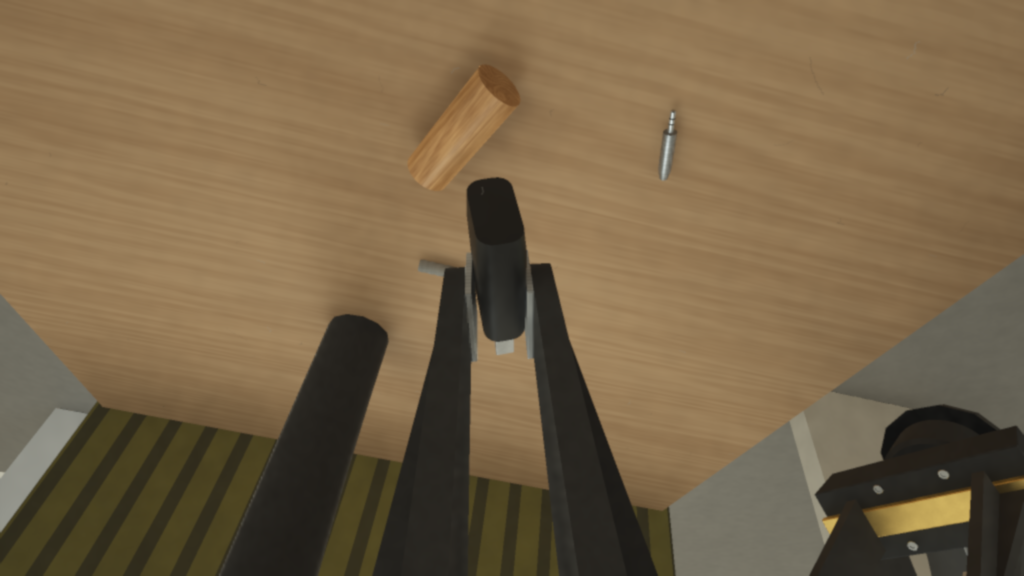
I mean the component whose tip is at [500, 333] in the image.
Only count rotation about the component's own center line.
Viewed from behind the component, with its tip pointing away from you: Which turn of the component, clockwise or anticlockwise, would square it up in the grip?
Clockwise
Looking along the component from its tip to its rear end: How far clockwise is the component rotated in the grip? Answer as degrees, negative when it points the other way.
+8
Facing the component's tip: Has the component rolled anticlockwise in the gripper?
No
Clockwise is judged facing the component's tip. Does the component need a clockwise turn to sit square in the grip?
No
